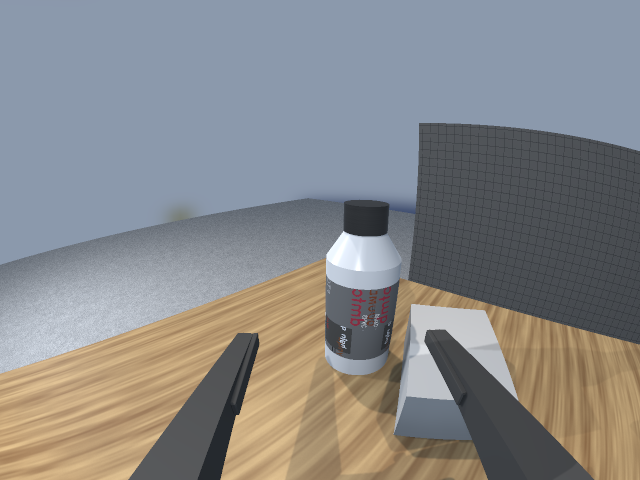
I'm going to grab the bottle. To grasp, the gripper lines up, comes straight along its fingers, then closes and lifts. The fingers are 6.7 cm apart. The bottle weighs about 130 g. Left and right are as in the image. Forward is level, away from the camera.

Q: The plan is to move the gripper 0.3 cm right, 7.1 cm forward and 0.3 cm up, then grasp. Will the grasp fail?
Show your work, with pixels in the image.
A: Open fingertips: (287, 265) and (392, 264)
Their height above the table: 7.7 cm
Way in: a finger hits the bottle at (397, 266).
Answer: Yes

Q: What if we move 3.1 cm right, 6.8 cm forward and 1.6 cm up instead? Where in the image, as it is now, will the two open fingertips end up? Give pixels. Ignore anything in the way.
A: (332, 246) and (436, 246)

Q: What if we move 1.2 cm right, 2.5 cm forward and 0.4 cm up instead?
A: (294, 299) and (432, 296)

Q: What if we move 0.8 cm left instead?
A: (240, 337) and (407, 336)

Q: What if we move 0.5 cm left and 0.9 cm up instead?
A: (242, 319) and (416, 318)
